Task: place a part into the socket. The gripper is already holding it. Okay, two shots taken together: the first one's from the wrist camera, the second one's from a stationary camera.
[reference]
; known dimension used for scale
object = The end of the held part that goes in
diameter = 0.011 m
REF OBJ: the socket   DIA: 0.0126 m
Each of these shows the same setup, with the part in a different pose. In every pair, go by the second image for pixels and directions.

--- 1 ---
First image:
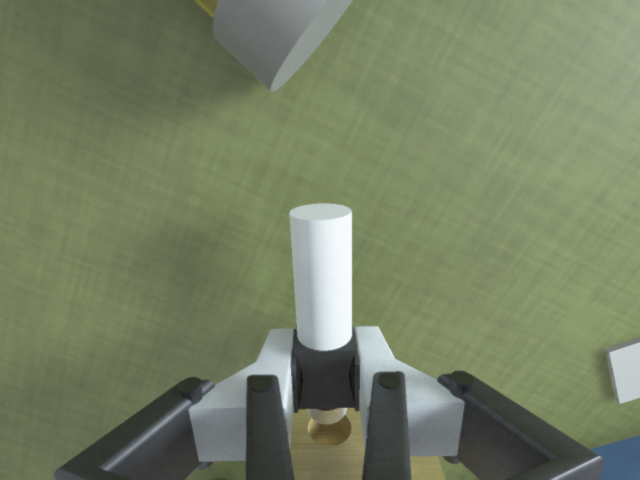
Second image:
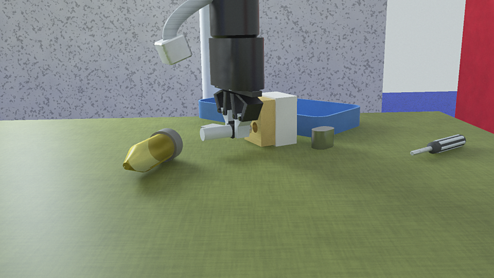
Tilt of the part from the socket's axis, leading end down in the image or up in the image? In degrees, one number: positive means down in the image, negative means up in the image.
0
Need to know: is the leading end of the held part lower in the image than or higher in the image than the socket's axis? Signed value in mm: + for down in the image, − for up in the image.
0.2
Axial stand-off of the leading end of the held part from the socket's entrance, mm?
6.7 mm

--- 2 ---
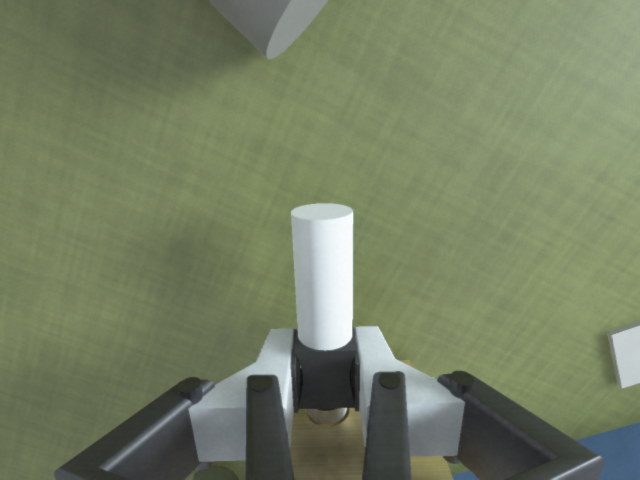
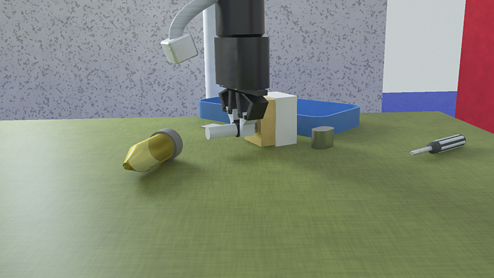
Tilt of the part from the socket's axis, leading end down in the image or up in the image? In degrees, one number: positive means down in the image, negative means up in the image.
0
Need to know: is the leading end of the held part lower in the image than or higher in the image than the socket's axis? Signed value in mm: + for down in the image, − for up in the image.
-0.4
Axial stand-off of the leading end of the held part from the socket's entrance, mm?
0.2 mm

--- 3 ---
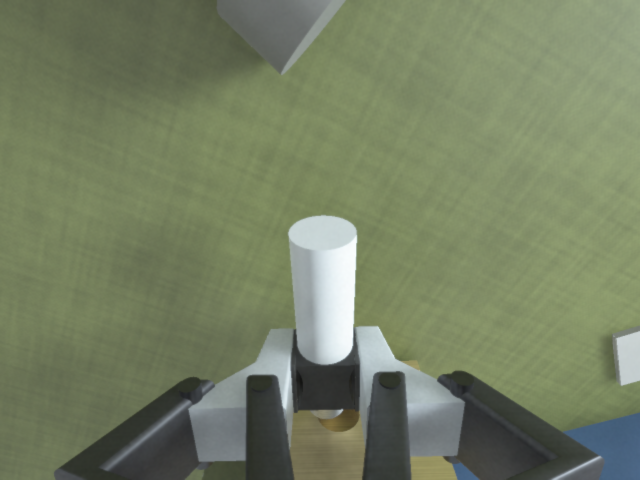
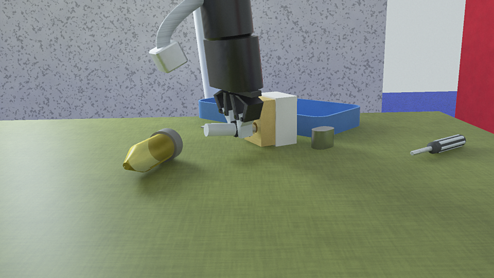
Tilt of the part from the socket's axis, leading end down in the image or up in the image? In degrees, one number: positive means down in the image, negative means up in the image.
6
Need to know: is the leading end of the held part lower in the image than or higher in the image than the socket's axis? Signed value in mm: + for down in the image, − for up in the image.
1.8
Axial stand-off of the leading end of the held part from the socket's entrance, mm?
3.2 mm

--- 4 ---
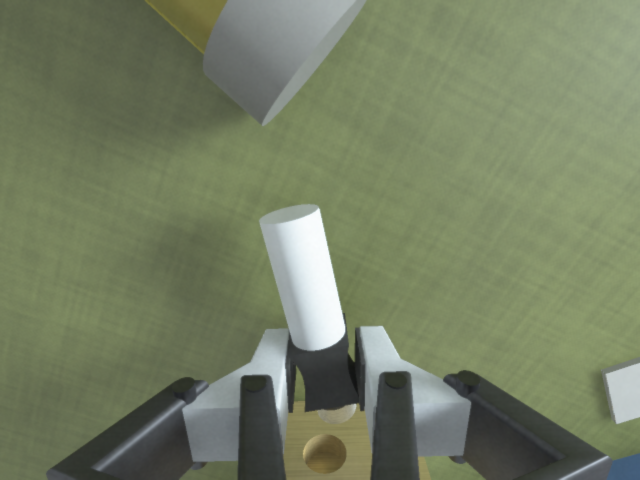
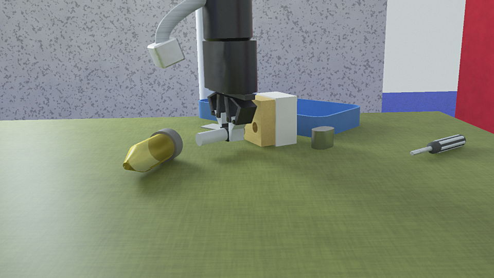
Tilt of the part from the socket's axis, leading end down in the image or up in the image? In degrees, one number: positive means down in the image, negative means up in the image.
-4
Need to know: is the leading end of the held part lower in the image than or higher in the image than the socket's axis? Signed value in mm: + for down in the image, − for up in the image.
1.5
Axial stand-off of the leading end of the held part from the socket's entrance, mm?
13.8 mm
